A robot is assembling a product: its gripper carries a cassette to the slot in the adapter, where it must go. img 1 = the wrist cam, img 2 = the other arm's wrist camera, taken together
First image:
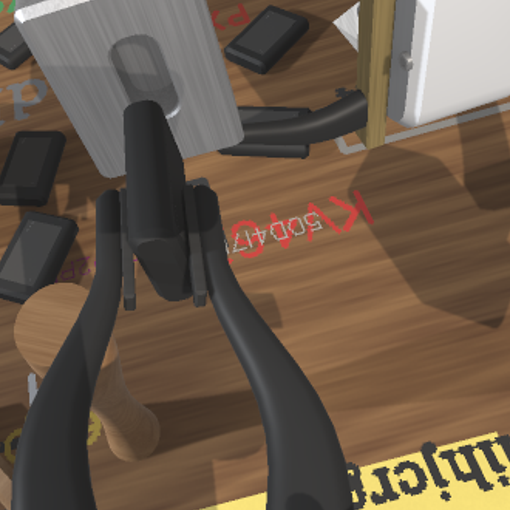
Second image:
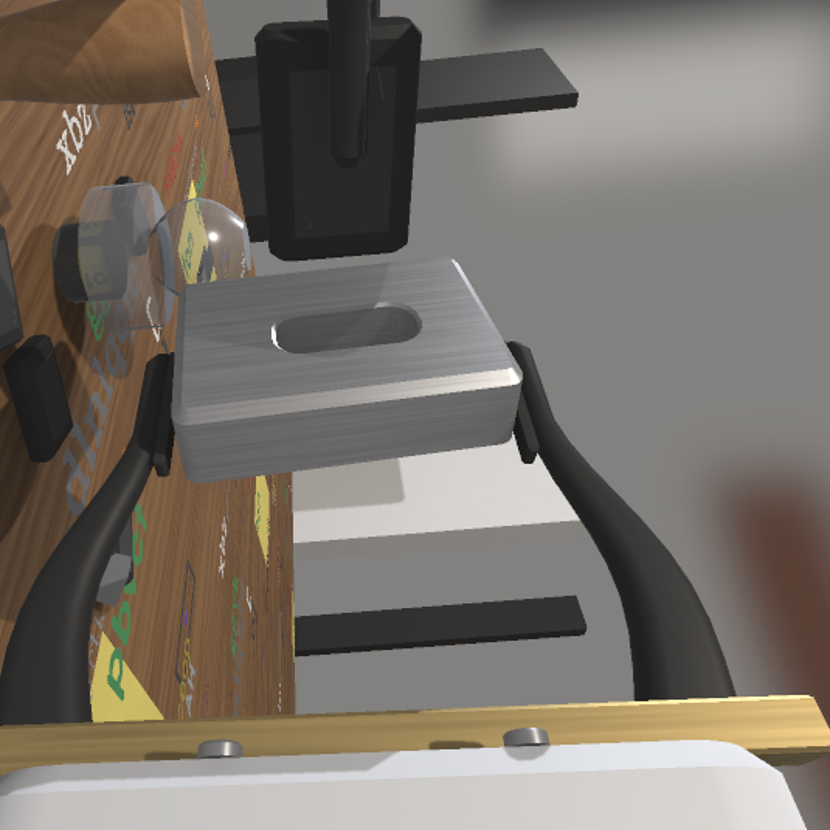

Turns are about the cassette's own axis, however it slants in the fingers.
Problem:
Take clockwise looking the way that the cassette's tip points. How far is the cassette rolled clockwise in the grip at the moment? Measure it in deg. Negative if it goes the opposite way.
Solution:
-17
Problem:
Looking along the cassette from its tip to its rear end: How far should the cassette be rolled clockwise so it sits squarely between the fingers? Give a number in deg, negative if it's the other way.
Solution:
-17
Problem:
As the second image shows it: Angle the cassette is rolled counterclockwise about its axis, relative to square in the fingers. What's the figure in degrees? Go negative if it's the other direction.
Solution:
17
